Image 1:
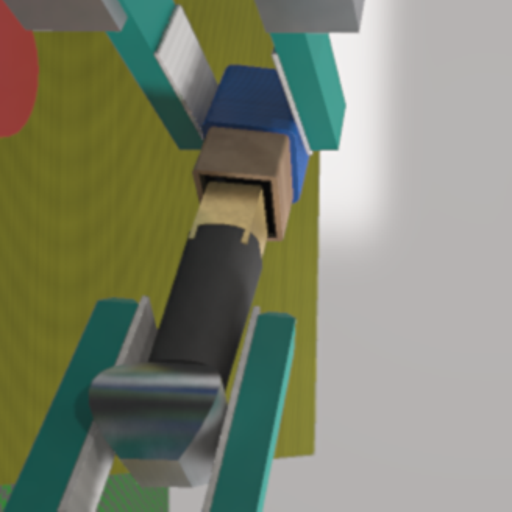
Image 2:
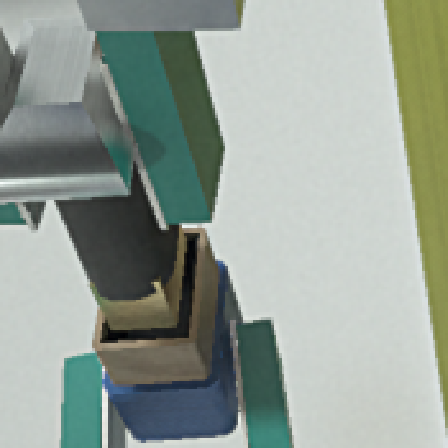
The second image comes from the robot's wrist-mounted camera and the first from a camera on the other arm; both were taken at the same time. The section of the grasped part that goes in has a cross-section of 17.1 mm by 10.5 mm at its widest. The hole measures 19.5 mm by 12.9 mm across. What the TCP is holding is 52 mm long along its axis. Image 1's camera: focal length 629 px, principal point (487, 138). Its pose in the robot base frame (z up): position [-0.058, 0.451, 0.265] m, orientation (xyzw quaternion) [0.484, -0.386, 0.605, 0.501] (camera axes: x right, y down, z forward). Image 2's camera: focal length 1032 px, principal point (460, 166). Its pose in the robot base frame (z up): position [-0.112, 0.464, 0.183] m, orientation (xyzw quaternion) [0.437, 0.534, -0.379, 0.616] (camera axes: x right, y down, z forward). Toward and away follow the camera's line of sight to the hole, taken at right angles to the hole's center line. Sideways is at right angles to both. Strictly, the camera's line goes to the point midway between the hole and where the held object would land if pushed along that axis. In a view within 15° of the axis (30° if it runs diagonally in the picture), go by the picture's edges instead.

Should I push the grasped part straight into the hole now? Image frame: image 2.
Yes. It's lined up and straight, so slide it straight in.
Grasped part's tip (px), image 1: (240, 208)
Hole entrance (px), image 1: (240, 208)
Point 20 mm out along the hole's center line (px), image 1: (215, 290)
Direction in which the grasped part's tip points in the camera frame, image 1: [-0.03, -0.72, 0.69]
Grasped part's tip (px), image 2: (151, 286)
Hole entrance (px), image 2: (151, 285)
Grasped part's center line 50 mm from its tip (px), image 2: (62, 77)
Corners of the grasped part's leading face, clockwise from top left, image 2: (127, 248), (185, 244), (176, 326), (114, 330)
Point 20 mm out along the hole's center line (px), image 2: (121, 214)
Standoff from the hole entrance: 0.1 mm
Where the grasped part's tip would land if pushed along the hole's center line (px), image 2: (151, 286)
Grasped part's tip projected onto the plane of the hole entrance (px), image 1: (240, 207)
